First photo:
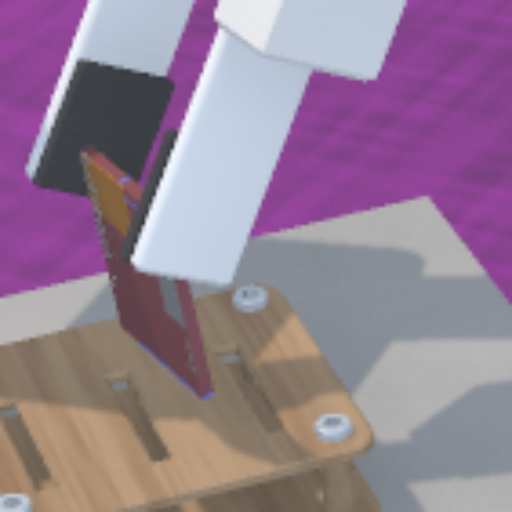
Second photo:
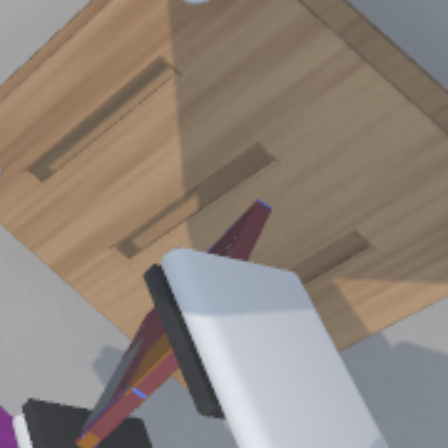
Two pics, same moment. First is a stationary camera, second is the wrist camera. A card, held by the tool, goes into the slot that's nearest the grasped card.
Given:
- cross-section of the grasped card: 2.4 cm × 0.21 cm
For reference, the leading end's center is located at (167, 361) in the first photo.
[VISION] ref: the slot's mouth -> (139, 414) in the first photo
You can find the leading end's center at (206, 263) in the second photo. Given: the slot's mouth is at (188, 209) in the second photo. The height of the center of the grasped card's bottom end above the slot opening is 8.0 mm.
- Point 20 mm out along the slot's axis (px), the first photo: (125, 296)
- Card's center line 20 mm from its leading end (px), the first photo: (141, 249)
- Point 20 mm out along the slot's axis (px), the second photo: (167, 285)
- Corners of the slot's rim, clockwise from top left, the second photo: (113, 249), (257, 148), (273, 163), (127, 262)
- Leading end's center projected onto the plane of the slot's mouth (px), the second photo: (213, 234)
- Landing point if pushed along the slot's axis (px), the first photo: (172, 407)
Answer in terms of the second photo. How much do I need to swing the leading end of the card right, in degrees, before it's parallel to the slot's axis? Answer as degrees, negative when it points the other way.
-7
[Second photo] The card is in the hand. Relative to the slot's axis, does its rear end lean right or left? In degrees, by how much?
7° left
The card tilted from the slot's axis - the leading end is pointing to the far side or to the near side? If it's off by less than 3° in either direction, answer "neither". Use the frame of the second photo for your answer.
neither
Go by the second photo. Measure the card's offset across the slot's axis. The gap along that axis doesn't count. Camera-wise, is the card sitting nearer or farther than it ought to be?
farther
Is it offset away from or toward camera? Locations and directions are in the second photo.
Away
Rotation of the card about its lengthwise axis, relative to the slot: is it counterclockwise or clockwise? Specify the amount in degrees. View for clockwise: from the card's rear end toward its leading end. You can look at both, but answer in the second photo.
13° counterclockwise
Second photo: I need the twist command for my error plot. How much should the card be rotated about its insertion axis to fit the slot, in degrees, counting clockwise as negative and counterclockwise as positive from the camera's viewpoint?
-13°
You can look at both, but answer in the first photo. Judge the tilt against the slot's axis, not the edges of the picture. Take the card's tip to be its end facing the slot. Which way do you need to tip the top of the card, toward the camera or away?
away
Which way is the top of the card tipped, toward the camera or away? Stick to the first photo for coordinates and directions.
toward
